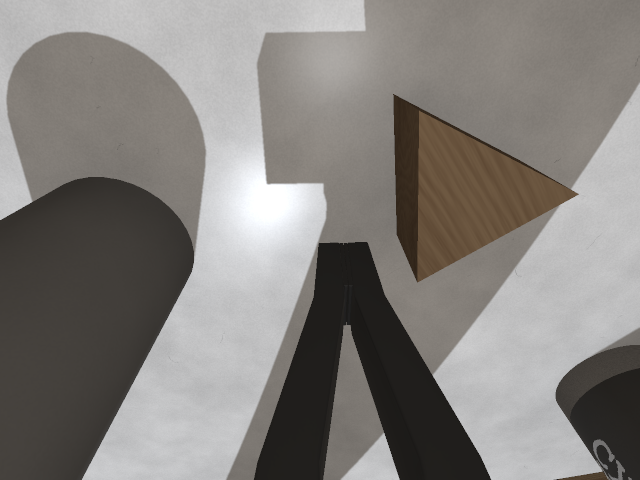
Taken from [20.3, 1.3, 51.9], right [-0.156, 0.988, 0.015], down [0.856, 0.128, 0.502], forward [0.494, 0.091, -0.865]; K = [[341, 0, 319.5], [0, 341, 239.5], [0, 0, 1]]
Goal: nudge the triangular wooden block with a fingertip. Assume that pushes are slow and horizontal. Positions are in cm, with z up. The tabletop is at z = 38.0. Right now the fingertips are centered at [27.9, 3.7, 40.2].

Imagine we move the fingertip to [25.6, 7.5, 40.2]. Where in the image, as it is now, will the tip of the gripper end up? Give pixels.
[449, 227]

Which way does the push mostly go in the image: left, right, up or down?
right

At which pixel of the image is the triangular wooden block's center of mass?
[451, 183]

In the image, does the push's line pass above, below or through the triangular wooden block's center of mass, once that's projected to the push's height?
Below it

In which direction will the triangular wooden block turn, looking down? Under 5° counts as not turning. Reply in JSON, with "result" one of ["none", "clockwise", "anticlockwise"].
{"result": "anticlockwise"}

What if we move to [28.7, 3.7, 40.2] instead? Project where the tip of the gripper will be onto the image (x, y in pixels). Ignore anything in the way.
[338, 278]
